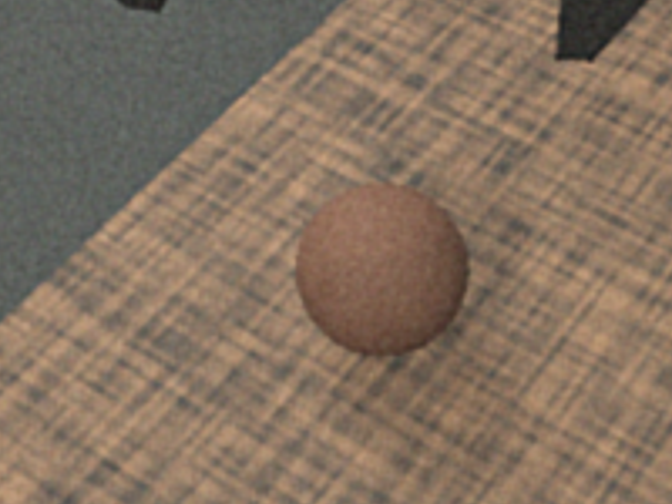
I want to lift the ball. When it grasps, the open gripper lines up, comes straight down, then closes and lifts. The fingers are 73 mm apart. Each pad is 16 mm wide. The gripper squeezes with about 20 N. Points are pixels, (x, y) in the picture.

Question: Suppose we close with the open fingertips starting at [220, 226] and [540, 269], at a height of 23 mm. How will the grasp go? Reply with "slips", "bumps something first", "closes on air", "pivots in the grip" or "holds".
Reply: holds
